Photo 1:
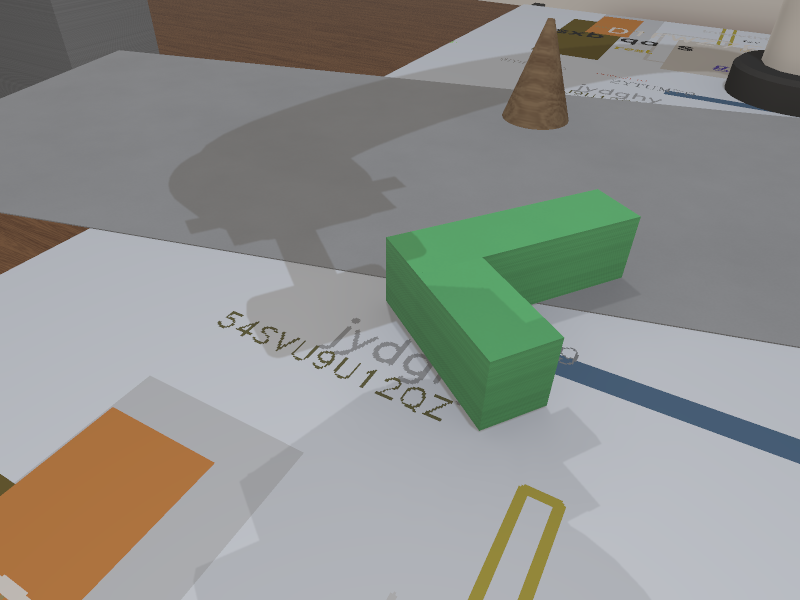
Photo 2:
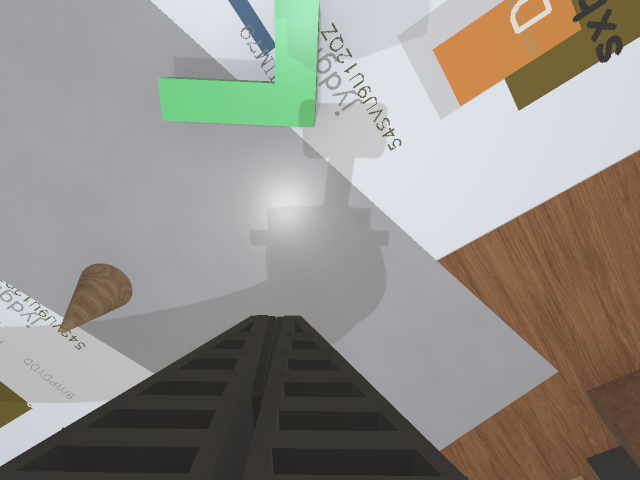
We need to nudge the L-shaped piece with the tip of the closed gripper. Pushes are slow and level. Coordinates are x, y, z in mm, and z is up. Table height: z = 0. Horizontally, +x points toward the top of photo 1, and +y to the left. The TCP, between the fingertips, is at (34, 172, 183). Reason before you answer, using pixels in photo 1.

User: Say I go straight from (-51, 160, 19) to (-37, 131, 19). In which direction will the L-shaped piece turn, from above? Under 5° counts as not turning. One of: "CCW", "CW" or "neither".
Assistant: Center of mass: (503, 281)
Path: (389, 364) to (491, 332)
Looking along the push, its line passes 26 mm right of the center of mass.
Pushing on the right turns it counterclockwise.
Answer: CCW
